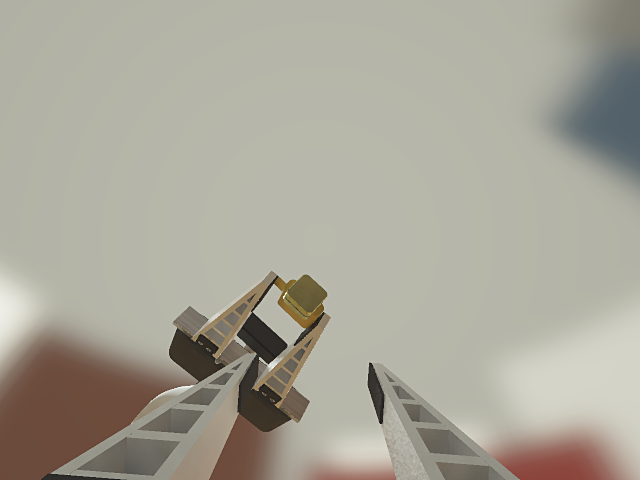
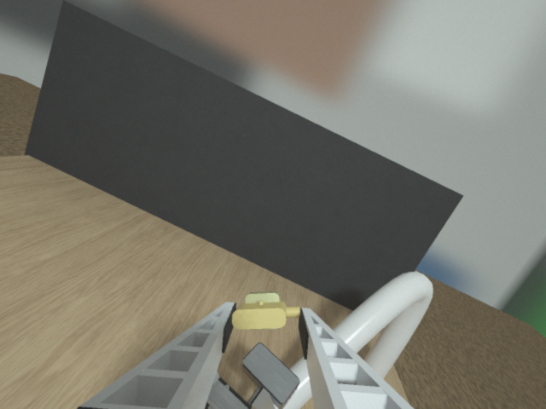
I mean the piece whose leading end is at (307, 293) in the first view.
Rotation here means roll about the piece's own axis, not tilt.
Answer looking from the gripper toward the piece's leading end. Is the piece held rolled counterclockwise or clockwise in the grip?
Counterclockwise
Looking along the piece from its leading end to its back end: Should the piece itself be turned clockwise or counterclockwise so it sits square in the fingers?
Counterclockwise
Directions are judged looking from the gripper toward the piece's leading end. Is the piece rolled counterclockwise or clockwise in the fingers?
Counterclockwise
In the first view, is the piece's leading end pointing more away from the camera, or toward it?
Toward
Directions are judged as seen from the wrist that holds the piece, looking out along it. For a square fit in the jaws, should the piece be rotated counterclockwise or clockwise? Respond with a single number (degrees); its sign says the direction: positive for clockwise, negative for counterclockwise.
7
